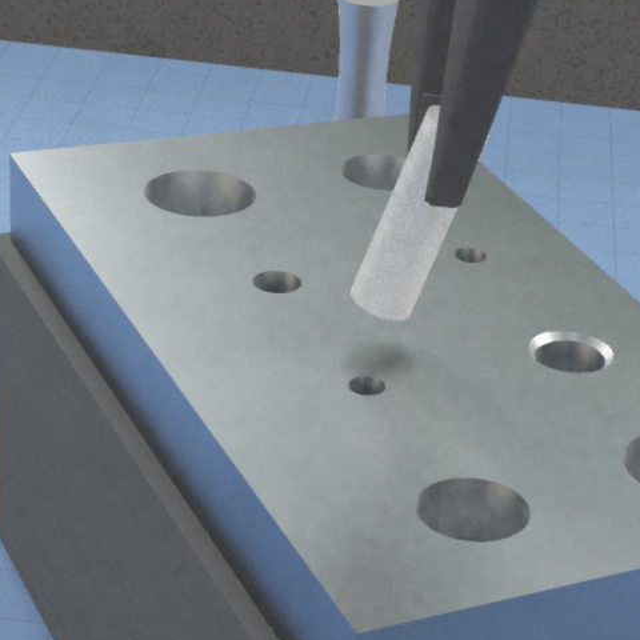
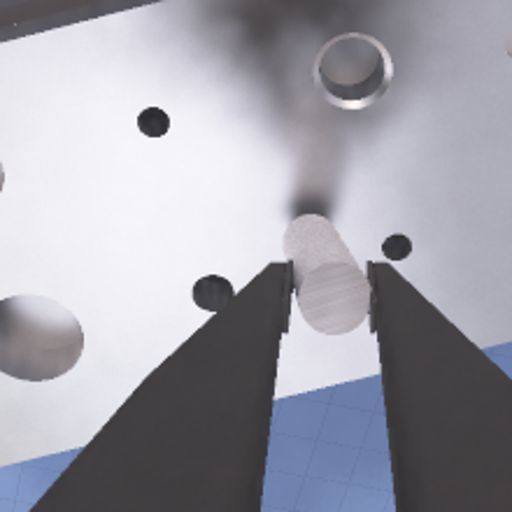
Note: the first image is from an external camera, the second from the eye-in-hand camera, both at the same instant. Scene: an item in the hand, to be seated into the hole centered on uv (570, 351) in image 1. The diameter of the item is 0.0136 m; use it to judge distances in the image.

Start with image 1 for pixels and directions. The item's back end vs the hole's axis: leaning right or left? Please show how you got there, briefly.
Leading end at (380, 302)
20 mm back along its center line: (414, 223)
If it were straight, that would be at (387, 217)
The difference has a component of 27.7 px right
At about 4.82 px/mm, that's 27.7 / 4.82 = 5.7 mm
Its back end leans asin(5.7 / 20) = 17° that way, so its leading end points left
Answer: Right

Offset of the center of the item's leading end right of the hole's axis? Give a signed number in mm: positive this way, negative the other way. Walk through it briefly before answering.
Leading end at (380, 302), hole at (570, 351)
Gap along the axis ≈ 7.6 mm
Pushed straight in, it lands at (377, 333)
Its miss has a component of 193.8 px left
Scale that way ≈ 4.66 px/mm
Offset = 193.8 / 4.66 = 41.6 mm
Answer: -41.6

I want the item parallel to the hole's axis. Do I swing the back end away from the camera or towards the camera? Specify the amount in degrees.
Towards, 1°
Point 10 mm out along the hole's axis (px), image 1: (576, 310)
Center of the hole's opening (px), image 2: (352, 71)
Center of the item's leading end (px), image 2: (310, 242)
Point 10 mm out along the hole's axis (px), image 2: (356, 84)
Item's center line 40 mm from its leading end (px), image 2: (332, 291)
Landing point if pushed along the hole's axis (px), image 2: (309, 227)
